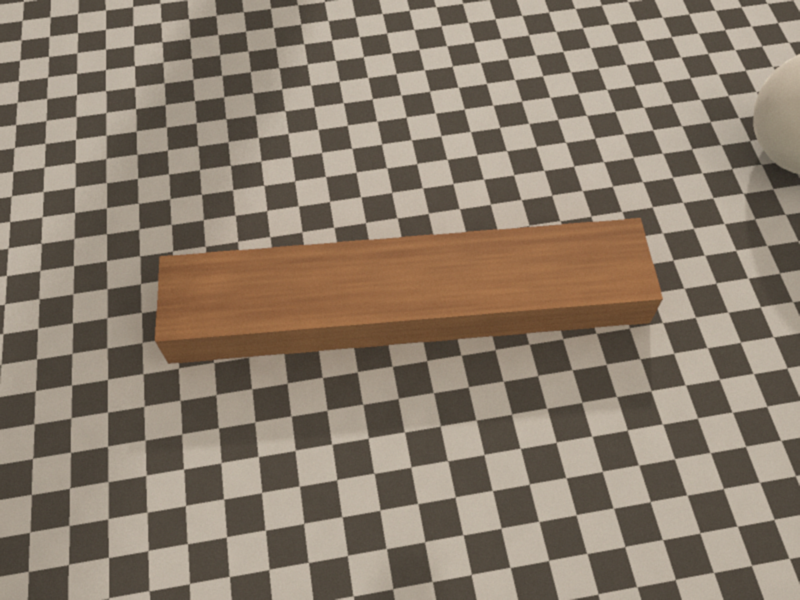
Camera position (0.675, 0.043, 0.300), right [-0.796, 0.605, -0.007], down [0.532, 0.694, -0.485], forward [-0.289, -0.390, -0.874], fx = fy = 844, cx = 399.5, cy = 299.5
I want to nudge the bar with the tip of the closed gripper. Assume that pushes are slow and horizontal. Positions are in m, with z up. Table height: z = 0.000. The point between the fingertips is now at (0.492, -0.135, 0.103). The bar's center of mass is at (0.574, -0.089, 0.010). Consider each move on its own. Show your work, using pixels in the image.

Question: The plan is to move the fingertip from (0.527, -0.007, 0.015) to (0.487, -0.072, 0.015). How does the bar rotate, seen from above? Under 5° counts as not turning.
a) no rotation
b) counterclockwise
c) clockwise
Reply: Center of mass: (407, 290)
Path: (642, 368) to (599, 198)
Looking along the push, its line passes 0.083 m right of the center of mass.
Pushing on the right turns it counterclockwise.
Answer: b

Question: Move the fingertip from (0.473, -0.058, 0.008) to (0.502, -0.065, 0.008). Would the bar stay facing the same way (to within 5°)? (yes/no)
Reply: Center of mass: (407, 290)
Path: (644, 215) to (580, 239)
Looking along the push, its line passes 0.005 m left of the center of mass.
The fingertip meets that side 72° from head-on, so it slides along it, and the force ends up near the center of mass.
Answer: yes

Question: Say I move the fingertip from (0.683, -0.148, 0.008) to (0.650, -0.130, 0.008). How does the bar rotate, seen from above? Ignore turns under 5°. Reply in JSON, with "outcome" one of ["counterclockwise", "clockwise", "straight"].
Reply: Center of mass: (407, 290)
Path: (89, 335) to (187, 322)
The line of the push goes through the center of mass.
That leaves almost no lever to turn it.
Answer: {"outcome": "straight"}

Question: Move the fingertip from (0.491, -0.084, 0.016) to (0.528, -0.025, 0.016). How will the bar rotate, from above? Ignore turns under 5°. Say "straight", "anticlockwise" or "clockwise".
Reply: Center of mass: (407, 290)
Path: (572, 186) to (607, 334)
Looking along the push, its line passes 0.073 m left of the center of mass.
Pushing on the left turns it clockwise.
Answer: clockwise

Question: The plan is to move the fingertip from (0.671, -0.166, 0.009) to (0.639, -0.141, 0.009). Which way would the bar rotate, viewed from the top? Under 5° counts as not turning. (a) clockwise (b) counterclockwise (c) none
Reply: Center of mass: (407, 290)
Path: (95, 286) to (199, 287)
Looking along the push, its line passes 0.001 m left of the center of mass.
That leaves almost no lever to turn it.
Answer: c

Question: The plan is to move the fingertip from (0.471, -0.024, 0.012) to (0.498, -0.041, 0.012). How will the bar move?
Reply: Center of mass: (407, 290)
Path: (709, 263) to (633, 269)
The line of the push goes through the center of mass.
That leaves almost no lever to turn it.
Answer: It slides along with almost no turn.
